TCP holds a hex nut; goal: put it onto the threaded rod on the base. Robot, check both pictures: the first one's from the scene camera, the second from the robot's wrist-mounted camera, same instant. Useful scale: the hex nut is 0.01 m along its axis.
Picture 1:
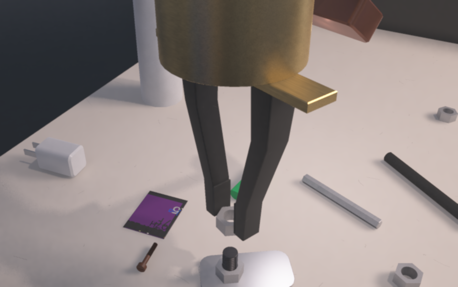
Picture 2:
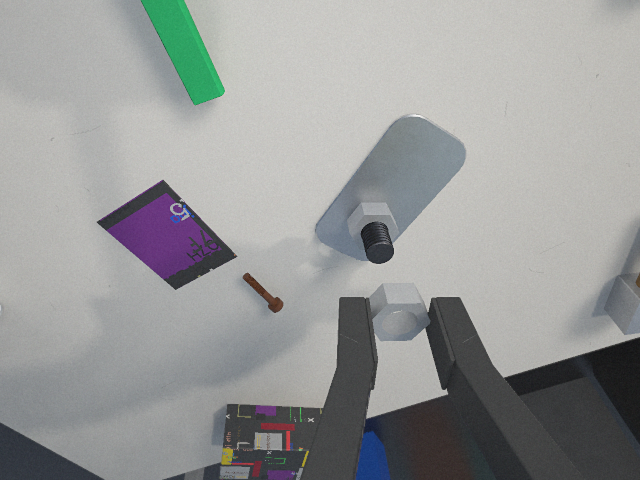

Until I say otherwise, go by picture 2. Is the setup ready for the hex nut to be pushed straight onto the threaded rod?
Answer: Yes. It's lined up and straight, so guide it straight on.
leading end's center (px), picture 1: (231, 226)
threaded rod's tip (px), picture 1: (230, 252)
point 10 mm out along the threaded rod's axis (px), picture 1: (230, 242)
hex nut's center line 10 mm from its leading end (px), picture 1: (231, 215)
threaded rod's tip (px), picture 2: (380, 253)
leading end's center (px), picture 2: (393, 301)
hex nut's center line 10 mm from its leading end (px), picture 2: (399, 322)
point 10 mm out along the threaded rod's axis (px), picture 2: (385, 270)
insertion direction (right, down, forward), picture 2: [-0.06, -0.62, 0.79]
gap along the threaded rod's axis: 27.3 mm
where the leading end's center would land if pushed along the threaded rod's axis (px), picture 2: (380, 253)
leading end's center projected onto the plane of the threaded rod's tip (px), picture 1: (230, 252)
